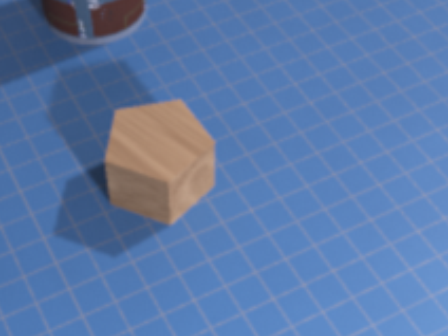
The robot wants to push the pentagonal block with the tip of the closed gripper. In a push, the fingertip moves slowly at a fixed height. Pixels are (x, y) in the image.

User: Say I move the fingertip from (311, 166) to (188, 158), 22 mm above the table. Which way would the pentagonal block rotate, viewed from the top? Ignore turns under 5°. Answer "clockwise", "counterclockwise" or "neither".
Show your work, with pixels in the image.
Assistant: In the image, it goes mostly left.
The center of mass is at (158, 160). Projected to the push's height, it's at (158, 155).
The push's line passes through the center of mass.
Pushing left, through the center of mass, slides it with almost no turn.
Answer: neither
